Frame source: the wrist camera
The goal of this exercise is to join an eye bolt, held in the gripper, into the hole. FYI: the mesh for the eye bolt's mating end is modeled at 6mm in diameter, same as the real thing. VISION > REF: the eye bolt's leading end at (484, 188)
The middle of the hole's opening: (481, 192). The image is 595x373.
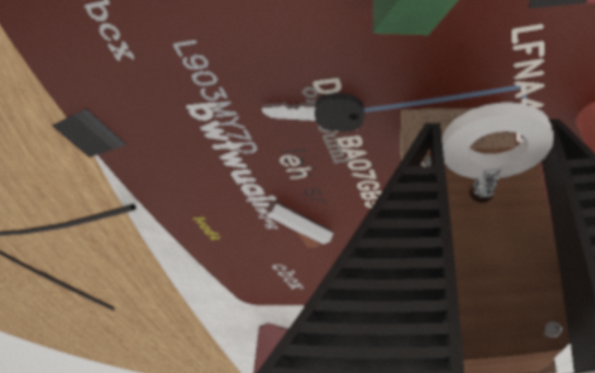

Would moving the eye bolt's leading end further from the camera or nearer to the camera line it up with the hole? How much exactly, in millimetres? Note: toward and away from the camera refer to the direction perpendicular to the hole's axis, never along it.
further, 1.7 mm
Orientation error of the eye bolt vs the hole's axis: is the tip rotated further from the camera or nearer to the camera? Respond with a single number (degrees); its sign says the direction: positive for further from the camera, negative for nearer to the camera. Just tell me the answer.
2
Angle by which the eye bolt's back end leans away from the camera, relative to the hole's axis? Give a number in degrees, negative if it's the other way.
-2
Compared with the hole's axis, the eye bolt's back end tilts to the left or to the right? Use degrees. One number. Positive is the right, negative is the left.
1
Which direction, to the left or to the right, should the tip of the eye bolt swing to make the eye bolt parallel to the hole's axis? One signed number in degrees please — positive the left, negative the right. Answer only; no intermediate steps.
-1
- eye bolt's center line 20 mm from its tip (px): (496, 146)
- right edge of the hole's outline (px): (493, 195)
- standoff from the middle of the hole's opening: 4.8 mm
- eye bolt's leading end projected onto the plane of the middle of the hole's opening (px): (481, 197)
